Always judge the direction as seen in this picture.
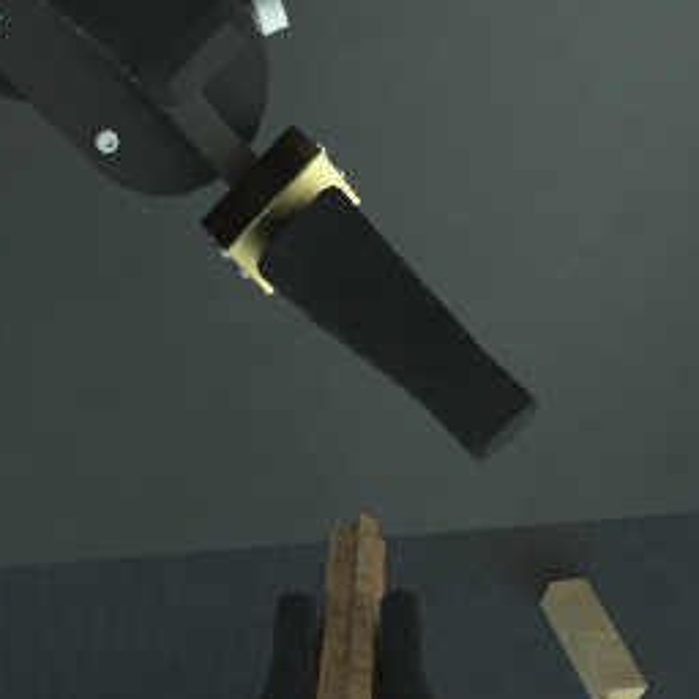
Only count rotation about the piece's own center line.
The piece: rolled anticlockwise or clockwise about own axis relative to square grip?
Clockwise
